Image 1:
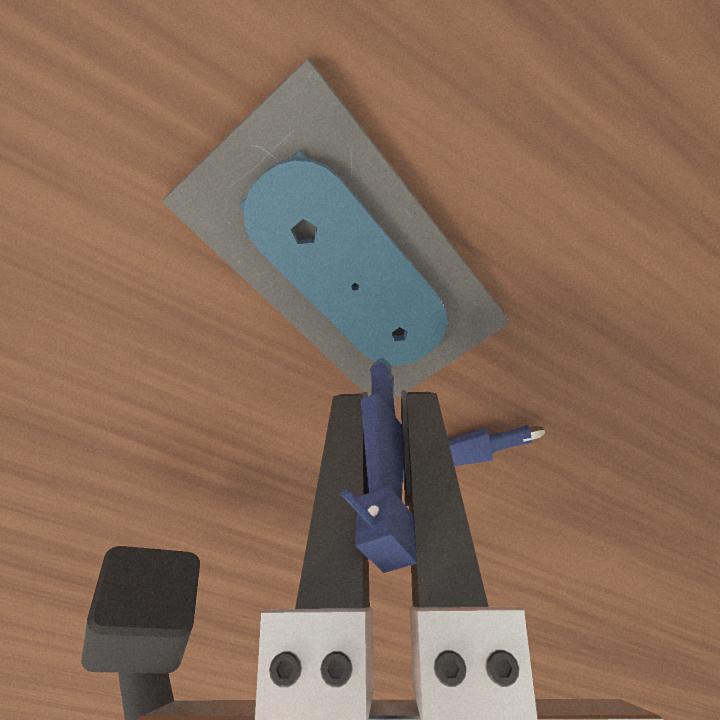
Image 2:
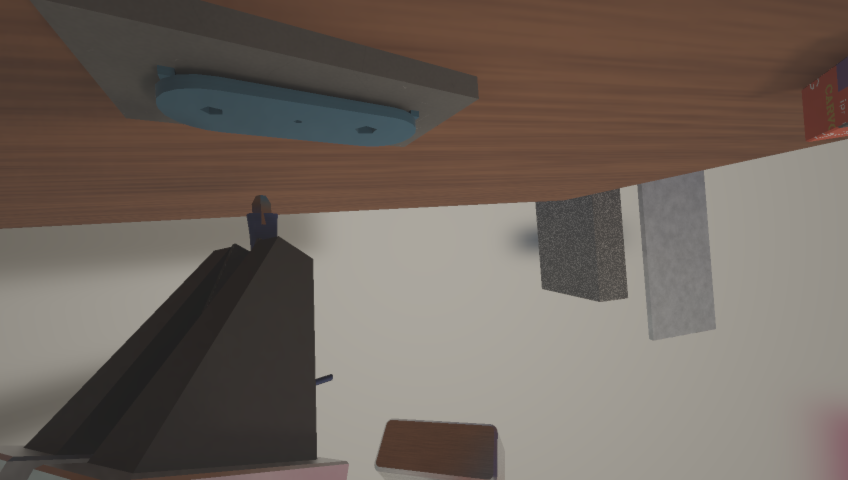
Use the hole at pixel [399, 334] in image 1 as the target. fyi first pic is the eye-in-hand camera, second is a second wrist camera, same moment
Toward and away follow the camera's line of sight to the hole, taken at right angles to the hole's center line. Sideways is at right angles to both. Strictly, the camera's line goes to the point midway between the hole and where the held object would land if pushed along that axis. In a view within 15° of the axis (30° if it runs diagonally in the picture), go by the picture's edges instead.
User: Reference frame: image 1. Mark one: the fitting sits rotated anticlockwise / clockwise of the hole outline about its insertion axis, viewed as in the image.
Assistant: clockwise
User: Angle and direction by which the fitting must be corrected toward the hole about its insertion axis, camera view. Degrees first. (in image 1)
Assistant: 9° counterclockwise
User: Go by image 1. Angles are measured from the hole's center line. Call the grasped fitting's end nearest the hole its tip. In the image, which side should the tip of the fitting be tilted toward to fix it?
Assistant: Left
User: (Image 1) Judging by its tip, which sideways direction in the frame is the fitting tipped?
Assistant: Right
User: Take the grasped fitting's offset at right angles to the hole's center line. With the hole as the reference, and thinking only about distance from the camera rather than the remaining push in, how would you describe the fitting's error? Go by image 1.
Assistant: Closer to the camera than the target
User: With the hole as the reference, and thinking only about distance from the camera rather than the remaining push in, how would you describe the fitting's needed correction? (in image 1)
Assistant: Further from the camera
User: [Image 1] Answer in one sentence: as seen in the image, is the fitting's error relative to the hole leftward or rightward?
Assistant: Its error is leftward.
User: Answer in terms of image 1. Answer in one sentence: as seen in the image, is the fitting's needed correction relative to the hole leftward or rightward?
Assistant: Its needed correction is rightward.
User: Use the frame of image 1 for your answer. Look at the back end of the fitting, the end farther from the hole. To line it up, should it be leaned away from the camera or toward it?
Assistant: Toward it
